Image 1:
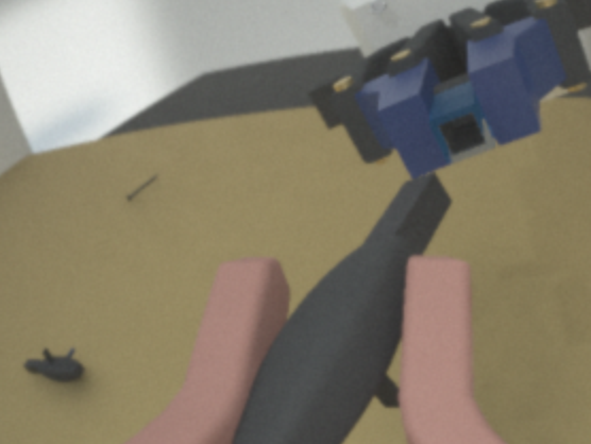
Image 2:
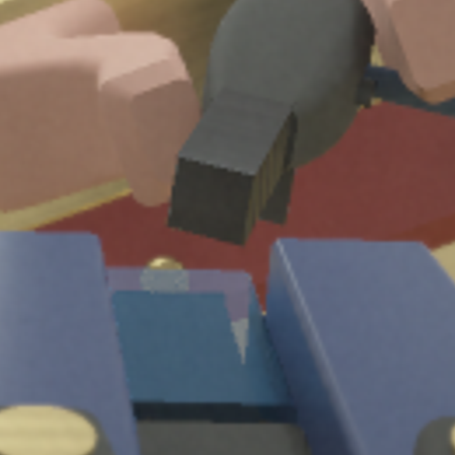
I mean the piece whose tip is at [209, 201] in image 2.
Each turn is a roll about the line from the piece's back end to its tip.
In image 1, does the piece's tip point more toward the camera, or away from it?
Away
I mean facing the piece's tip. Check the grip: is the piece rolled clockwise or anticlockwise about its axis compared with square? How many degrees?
Clockwise, 29.6°
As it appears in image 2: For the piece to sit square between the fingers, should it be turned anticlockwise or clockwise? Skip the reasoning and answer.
Anticlockwise
